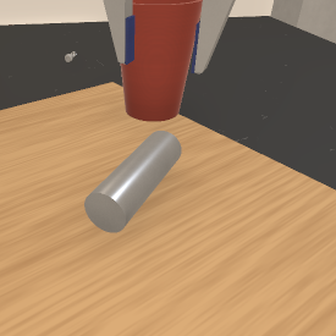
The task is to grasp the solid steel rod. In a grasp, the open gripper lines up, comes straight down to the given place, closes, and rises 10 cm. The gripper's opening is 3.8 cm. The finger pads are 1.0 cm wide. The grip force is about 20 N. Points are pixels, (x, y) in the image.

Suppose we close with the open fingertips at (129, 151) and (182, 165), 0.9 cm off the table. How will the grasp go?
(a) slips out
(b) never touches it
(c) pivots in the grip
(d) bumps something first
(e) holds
e
